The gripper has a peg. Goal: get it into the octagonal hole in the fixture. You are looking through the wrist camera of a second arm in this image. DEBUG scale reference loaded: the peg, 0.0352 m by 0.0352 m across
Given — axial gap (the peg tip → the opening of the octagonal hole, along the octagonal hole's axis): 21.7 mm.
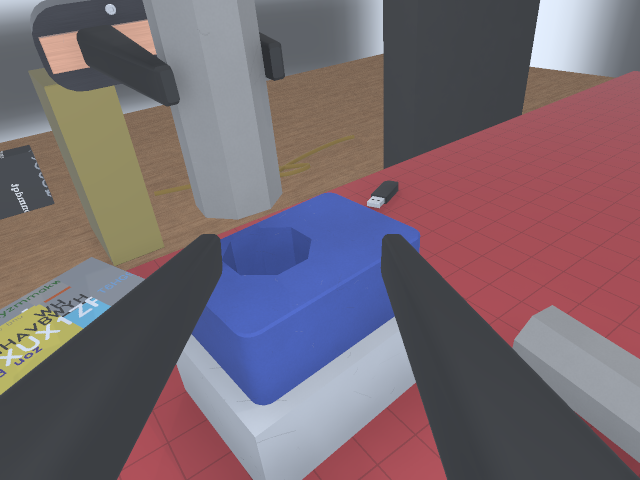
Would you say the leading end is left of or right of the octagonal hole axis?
Left

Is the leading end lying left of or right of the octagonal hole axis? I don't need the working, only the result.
Left

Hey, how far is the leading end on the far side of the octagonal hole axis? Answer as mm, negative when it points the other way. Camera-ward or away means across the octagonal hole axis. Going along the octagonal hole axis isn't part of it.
10.4

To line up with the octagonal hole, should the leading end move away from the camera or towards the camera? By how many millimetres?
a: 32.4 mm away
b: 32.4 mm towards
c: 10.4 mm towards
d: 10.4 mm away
c

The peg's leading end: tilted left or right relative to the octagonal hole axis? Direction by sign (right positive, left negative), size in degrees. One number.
0
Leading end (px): (239, 199)
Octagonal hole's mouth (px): (267, 249)
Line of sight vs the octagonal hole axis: 58 degrees
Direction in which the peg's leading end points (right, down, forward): [0.09, 0.85, 0.52]
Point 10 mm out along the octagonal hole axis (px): (264, 230)
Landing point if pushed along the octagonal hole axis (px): (247, 240)
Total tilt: 1 degree
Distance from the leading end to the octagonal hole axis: 13.2 mm
